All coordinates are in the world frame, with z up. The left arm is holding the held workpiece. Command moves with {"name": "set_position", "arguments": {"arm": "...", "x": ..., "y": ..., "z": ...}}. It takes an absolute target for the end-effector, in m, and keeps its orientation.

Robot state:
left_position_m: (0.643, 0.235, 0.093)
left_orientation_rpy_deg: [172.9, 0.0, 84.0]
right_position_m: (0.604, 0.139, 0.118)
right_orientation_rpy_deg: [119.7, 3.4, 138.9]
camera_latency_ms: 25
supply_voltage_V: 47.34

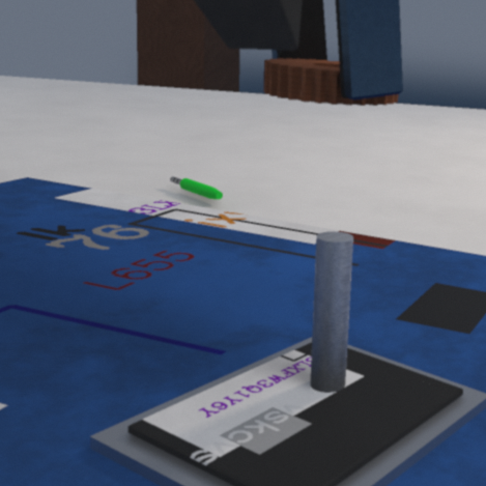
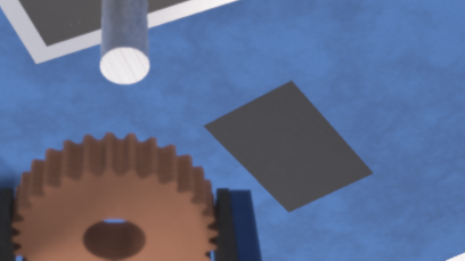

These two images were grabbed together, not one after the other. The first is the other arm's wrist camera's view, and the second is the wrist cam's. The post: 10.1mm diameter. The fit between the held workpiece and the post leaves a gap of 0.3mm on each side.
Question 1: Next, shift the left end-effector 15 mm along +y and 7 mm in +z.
{"name": "set_position", "arguments": {"arm": "left", "x": 0.643, "y": 0.250, "z": 0.100}}
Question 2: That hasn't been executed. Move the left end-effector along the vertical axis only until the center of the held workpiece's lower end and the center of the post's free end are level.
{"name": "set_position", "arguments": {"arm": "left", "x": 0.643, "y": 0.235, "z": 0.054}}
